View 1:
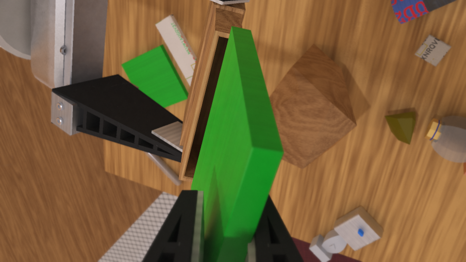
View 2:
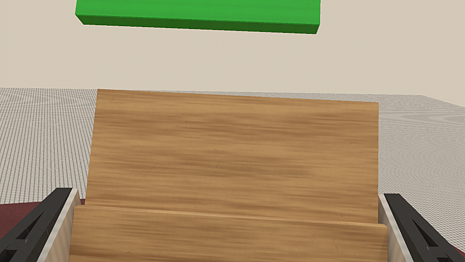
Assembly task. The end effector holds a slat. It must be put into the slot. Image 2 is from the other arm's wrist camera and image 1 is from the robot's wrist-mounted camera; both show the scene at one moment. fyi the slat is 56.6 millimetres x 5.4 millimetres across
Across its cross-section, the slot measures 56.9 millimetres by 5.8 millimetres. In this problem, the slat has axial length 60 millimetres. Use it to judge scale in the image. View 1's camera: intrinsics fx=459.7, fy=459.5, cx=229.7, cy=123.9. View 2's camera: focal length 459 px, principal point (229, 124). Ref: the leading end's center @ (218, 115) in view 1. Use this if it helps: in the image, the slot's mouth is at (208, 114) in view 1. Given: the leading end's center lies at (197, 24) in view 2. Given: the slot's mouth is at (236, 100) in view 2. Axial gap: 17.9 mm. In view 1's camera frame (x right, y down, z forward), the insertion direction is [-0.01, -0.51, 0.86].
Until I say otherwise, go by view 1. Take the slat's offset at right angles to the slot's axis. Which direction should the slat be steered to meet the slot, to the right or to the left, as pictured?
It should be steered to the left.
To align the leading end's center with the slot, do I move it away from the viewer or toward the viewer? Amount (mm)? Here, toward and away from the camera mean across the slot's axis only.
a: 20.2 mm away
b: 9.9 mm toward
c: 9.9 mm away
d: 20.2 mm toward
c
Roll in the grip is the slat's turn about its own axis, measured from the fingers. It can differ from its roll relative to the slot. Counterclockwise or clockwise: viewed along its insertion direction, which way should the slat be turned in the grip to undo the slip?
It should be turned counterclockwise in the grip.
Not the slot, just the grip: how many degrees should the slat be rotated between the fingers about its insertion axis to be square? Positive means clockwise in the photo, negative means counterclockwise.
-12.6°
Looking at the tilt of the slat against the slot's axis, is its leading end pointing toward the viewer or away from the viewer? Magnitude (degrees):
toward, 0.3°
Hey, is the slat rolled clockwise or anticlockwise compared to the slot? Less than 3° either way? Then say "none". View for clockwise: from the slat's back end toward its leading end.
none
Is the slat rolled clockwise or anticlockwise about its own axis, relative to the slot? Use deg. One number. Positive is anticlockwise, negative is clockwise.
+0.4
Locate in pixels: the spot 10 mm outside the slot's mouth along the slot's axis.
(207, 129)
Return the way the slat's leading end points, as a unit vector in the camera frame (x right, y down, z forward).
[-0.05, -0.51, 0.86]
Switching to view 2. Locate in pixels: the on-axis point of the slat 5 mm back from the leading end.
(198, 5)
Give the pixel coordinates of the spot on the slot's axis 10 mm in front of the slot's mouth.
(238, 57)
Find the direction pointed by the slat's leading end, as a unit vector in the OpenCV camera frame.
[-0.06, 0.98, -0.20]
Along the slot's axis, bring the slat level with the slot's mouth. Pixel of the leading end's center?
(191, 99)
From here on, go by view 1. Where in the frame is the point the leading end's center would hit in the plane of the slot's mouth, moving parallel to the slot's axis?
(218, 89)
